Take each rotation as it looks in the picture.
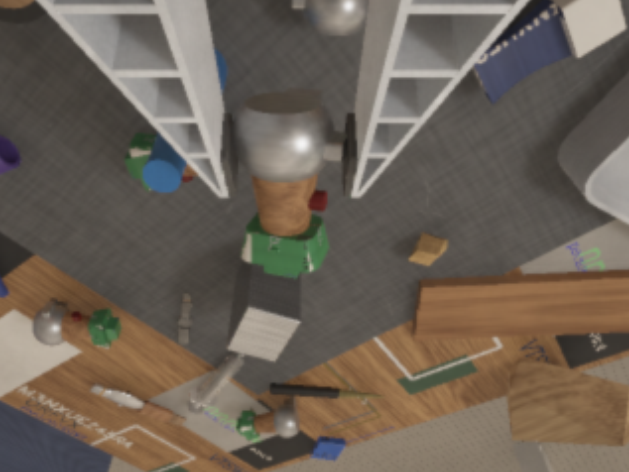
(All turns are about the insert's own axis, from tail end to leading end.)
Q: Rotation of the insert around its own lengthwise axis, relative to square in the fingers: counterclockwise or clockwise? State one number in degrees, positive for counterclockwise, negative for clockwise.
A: -18
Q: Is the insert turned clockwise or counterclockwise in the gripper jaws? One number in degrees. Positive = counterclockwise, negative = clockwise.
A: -18
